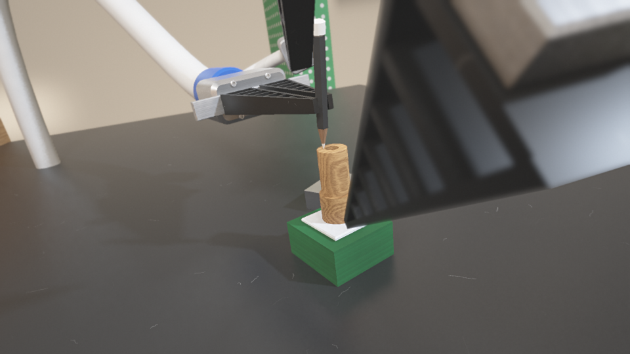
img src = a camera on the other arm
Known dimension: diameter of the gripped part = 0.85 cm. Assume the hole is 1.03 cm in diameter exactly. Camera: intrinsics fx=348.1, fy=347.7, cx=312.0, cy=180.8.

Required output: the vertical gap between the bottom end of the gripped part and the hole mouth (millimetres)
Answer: 2 mm

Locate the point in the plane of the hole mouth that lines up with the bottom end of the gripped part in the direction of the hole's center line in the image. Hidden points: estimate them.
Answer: (323, 150)

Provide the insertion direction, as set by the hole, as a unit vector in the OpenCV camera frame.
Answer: [0.12, 0.92, 0.37]

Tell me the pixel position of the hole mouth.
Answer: (331, 148)

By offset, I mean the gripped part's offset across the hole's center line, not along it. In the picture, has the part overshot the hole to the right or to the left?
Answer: It has overshot to the left.

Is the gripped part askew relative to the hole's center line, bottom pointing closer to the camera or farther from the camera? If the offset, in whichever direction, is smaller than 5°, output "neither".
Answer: Farther

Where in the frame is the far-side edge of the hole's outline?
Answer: (331, 146)

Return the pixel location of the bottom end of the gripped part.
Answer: (323, 148)

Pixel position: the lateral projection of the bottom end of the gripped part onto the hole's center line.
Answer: (331, 145)

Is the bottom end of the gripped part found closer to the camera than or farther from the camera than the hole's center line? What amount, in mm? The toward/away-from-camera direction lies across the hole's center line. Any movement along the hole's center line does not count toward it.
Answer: Hard to tell from this view: somewhere between 11 mm closer and 1 mm farther. A closer look or another angle would help.

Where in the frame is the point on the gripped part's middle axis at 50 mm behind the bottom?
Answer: (320, 80)

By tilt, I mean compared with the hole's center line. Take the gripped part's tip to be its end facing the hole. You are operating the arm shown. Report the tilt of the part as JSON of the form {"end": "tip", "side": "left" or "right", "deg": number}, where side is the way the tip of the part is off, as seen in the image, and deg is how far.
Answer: {"end": "tip", "side": "left", "deg": 3}

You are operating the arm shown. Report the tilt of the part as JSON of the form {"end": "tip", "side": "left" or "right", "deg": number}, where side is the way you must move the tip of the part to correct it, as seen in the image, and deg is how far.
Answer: {"end": "tip", "side": "right", "deg": 3}
